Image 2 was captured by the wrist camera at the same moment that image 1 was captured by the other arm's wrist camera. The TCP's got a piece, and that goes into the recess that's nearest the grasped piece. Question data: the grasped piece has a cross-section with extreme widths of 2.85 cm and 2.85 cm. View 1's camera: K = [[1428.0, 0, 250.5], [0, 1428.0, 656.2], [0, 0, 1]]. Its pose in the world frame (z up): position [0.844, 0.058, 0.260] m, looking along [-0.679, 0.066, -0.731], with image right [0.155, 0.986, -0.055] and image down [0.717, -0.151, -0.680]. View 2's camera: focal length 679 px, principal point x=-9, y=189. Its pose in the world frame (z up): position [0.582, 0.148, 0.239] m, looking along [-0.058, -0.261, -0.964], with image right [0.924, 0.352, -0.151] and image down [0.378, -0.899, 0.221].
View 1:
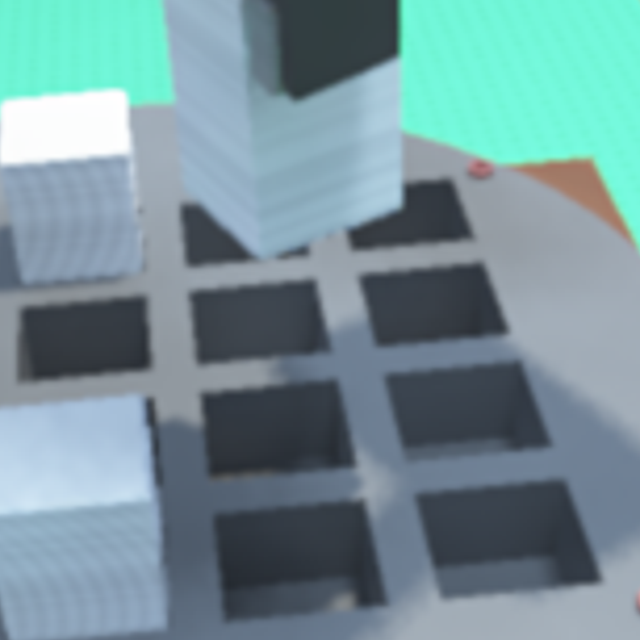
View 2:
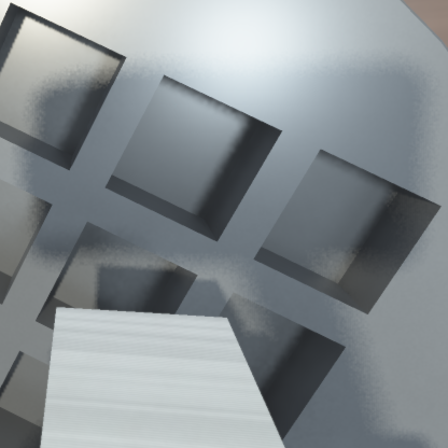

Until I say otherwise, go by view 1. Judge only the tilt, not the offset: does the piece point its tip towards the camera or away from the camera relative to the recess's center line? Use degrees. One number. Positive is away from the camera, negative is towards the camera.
+1
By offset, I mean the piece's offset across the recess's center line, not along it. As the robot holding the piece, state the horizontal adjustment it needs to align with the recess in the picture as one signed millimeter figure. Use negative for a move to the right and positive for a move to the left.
+5 mm
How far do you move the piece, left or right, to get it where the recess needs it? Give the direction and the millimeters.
5 mm left
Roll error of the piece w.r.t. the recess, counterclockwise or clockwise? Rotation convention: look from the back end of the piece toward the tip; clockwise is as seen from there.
counterclockwise
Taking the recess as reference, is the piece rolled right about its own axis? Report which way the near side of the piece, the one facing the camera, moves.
yes
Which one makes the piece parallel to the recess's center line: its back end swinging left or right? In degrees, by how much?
right, 1°
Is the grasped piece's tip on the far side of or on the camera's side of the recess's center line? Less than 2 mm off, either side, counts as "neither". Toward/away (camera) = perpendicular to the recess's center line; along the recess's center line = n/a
neither
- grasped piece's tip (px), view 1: x=291, y=201
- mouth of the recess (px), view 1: x=276, y=428
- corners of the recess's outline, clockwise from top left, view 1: x=199, y=392, x=338, y=378, x=358, y=467, x=208, y=482
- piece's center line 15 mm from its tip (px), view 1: x=286, y=123
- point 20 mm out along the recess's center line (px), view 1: x=271, y=347
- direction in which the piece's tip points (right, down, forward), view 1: [0.08, 0.66, 0.75]
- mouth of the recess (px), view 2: x=114, y=298
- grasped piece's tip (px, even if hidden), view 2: x=135, y=384
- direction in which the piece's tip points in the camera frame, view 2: [0.14, -0.25, 0.96]
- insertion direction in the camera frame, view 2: [0.15, -0.22, 0.96]
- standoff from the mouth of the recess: 51 mm
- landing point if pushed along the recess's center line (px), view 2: x=124, y=282
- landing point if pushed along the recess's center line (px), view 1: x=299, y=427
